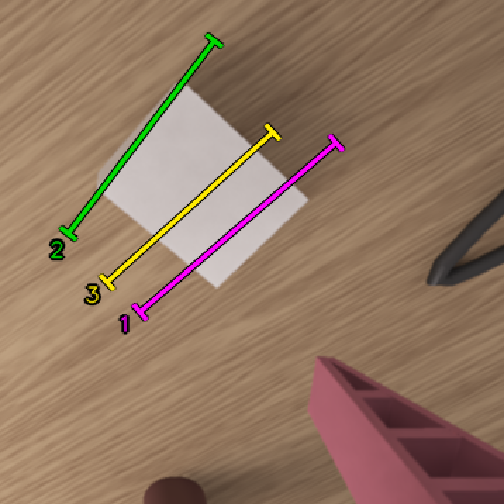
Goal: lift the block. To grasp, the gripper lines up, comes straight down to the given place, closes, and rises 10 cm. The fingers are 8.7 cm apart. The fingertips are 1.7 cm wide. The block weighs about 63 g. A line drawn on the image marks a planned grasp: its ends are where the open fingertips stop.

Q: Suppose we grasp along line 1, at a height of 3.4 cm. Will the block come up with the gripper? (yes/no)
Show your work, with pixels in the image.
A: Open fingertips: (139, 312) and (336, 142)
Way in: clear.
Between the pads: nothing. They close 0.8 cm short of it.
Answer: no
